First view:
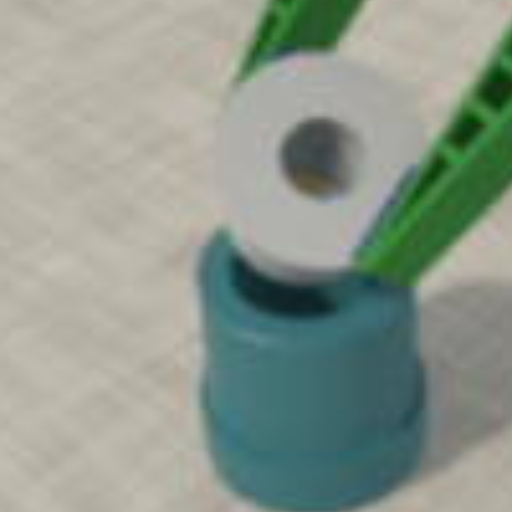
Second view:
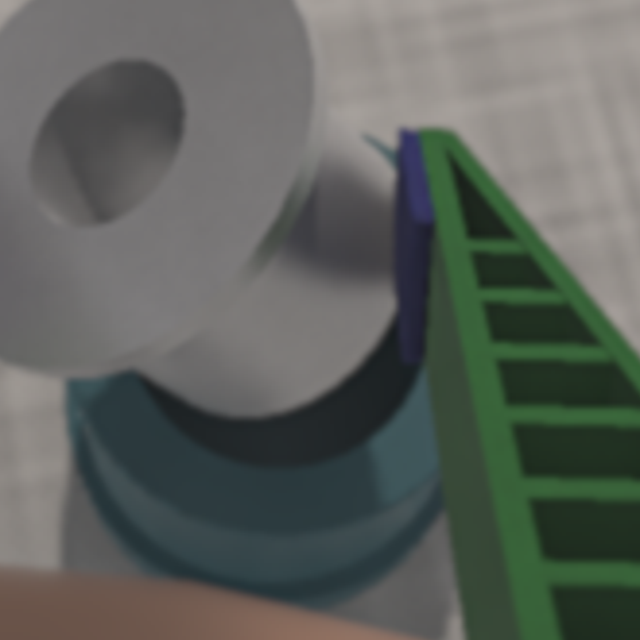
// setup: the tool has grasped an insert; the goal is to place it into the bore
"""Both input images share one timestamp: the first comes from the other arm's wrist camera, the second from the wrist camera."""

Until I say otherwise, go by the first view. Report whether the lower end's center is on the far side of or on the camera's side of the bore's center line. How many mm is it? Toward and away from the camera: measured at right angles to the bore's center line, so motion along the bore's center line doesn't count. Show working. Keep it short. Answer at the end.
The first view: lower end at (301, 210), bore at (305, 266)
The second view: lower end at (272, 265), bore at (280, 317)
Let g be the gap along the axis, d the offset away from the first view's camera, and s the offset to the right in the first view
s ≈ 0.0 mm
In the first view it looks 9.3 mm out along the axis: 0.75 g + 0.67 d = 9.3
In the second view it looks -1.1 mm across the axis (right is positive): 0.9 d - 0.43 s = -1.1
Solving: g = 13.5 mm, d = -1.2 mm
So: camera's side, 1.2 mm
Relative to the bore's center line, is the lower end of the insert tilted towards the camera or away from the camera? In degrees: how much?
away, 32°
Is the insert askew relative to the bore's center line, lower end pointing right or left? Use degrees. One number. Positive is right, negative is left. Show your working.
Lower end at (301, 210)
20 mm back along its center line: (319, 167)
If it were straight, that would be at (295, 111)
The difference has a component of 20.5 px right
At about 6.48 px/mm, that's 20.5 / 6.48 = 3.2 mm
Its rear end leans asin(3.2 / 20) = 9° that way, so its lower end points left
So: -9
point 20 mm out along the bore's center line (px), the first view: (299, 174)
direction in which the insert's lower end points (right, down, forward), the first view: [-0.11, 0.21, 0.97]
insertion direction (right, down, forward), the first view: [0.07, 0.68, 0.73]
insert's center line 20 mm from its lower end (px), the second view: (134, 163)
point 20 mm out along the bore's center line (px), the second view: (287, 251)
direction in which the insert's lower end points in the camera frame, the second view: [0.49, 0.47, 0.74]
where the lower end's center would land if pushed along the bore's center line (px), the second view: (268, 309)
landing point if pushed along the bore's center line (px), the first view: (305, 271)
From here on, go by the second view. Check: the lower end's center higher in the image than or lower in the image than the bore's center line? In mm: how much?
higher, 0.7 mm
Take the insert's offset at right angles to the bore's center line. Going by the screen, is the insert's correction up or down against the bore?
The correction is down on the screen.
